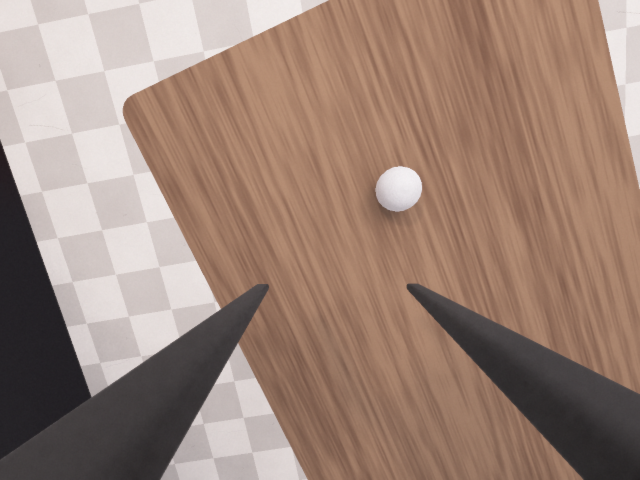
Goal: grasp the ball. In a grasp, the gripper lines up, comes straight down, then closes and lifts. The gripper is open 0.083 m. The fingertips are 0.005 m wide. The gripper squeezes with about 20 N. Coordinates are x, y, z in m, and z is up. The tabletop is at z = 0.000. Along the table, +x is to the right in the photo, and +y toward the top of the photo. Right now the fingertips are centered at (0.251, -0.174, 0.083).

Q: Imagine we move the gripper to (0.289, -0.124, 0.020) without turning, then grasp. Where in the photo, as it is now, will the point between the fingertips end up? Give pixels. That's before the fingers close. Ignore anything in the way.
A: (377, 202)

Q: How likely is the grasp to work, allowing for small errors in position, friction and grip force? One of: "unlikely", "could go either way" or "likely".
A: unlikely

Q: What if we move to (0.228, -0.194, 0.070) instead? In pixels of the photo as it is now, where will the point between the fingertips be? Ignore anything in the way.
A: (300, 308)

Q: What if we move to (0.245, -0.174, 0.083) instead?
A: (327, 285)

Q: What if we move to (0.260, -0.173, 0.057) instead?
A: (346, 271)

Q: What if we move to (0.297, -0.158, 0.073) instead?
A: (409, 255)

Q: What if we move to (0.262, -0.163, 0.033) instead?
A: (346, 252)

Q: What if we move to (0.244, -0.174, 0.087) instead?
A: (325, 288)

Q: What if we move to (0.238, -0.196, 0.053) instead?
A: (316, 300)
